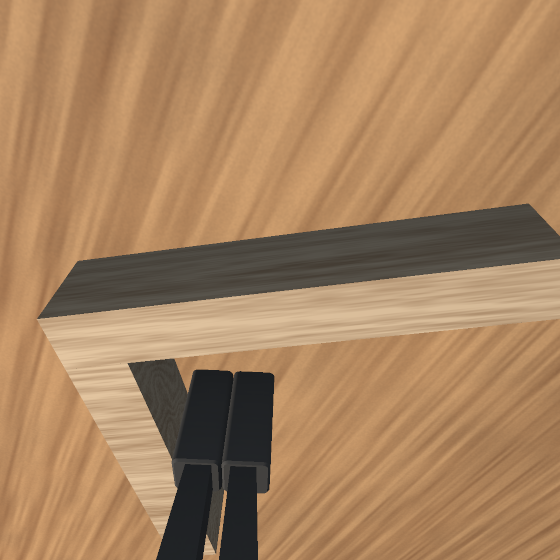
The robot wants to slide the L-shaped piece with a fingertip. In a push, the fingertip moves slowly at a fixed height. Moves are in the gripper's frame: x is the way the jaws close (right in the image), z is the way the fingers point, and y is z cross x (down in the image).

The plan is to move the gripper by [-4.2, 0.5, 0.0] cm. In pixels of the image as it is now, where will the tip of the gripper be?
[75, 389]

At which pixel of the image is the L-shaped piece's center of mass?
[228, 366]

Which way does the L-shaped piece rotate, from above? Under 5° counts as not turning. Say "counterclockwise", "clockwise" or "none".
none
